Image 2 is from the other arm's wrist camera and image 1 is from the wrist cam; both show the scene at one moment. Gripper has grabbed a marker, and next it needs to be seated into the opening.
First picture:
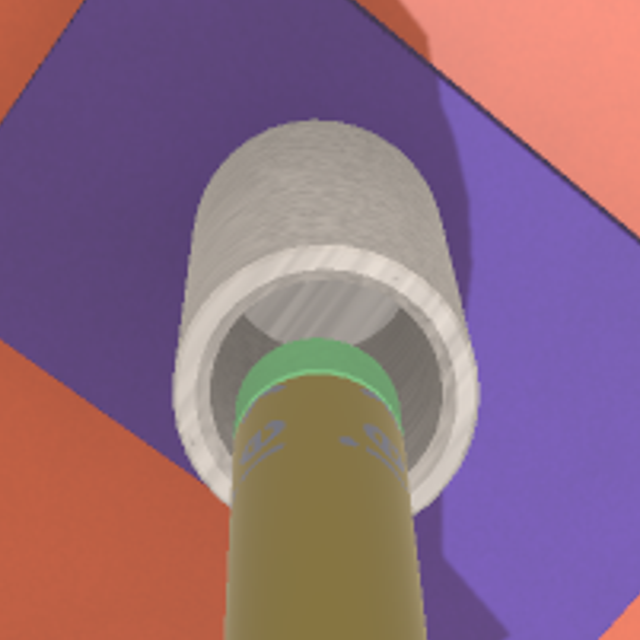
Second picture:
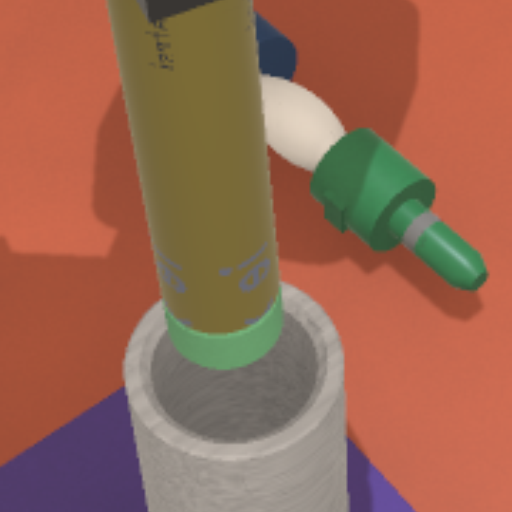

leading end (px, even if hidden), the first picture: (317,413)
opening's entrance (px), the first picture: (326,400)
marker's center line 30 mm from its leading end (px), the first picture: (323,576)
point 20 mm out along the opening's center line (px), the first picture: (331,485)
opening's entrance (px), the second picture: (233,362)
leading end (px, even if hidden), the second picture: (225,322)
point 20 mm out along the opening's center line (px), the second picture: (223,263)
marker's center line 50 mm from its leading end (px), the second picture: (187,54)
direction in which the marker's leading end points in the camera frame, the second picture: [0.04, 0.53, 0.85]
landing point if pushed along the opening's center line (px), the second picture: (229,353)
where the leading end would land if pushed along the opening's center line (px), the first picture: (316,387)

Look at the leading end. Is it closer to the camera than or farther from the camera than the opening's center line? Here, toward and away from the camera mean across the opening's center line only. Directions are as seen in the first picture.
closer

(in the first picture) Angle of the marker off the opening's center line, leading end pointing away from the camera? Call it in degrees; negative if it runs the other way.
-3

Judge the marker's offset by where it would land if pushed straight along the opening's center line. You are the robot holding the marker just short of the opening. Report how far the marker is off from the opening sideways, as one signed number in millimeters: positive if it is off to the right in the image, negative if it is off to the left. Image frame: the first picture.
-1 mm

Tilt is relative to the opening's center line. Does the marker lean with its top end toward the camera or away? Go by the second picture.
toward

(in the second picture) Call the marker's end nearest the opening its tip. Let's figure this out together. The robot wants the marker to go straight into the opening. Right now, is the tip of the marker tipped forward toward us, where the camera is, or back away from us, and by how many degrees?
Back away from us, 3 degrees.
